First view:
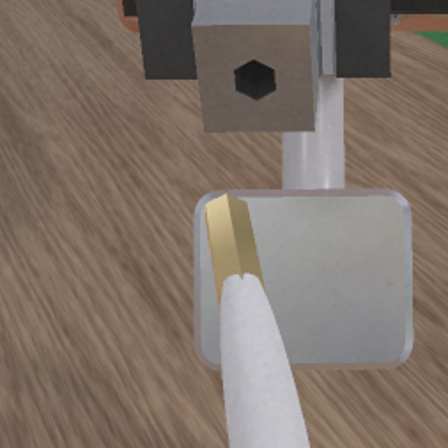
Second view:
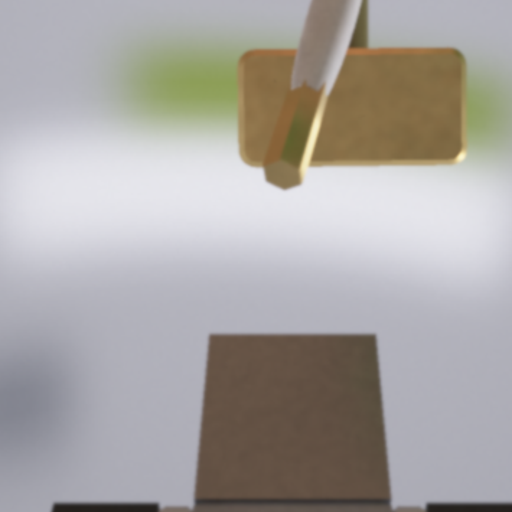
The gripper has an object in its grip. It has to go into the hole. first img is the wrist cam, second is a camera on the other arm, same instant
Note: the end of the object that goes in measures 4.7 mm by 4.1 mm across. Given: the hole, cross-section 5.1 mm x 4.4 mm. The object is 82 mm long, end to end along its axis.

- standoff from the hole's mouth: 22.7 mm
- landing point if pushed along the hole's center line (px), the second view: (279, 367)
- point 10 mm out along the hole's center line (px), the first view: (246, 124)
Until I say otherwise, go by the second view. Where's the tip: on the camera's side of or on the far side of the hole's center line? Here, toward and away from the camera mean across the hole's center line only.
camera's side
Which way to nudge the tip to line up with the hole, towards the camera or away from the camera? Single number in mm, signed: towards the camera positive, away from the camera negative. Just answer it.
-2.6
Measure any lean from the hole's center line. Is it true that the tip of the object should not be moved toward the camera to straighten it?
No
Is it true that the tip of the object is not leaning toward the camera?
Yes
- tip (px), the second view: (282, 175)
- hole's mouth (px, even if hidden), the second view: (292, 385)
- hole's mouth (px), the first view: (255, 80)
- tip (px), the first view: (225, 211)
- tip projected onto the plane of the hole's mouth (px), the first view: (247, 99)
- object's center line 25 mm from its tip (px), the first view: (260, 397)
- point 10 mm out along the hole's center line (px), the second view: (292, 290)
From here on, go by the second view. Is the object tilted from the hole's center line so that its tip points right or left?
left
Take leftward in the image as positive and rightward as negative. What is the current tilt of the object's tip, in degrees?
12.3°
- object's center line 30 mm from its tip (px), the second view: (333, 10)
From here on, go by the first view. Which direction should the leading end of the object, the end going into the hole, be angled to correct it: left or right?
right
